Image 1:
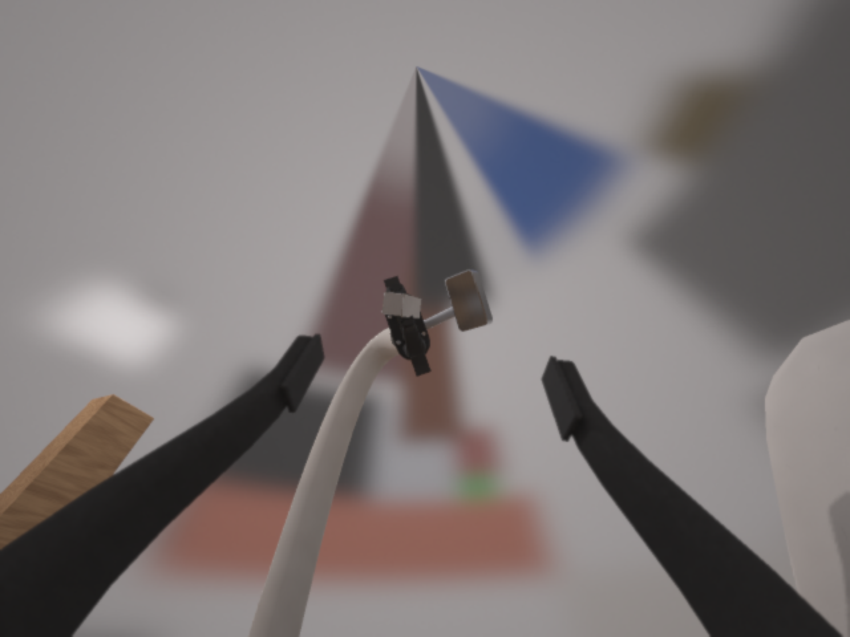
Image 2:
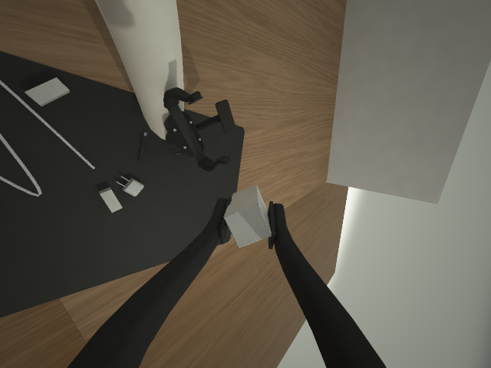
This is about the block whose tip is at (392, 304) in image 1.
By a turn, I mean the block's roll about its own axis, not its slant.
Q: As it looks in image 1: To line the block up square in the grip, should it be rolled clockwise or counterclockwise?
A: counterclockwise
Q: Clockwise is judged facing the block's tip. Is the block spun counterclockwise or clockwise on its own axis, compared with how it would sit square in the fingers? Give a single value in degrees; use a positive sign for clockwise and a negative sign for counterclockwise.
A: 28
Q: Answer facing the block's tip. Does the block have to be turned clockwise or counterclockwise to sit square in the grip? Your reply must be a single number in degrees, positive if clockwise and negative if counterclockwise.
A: -28
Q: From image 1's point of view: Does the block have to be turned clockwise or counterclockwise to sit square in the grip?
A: counterclockwise
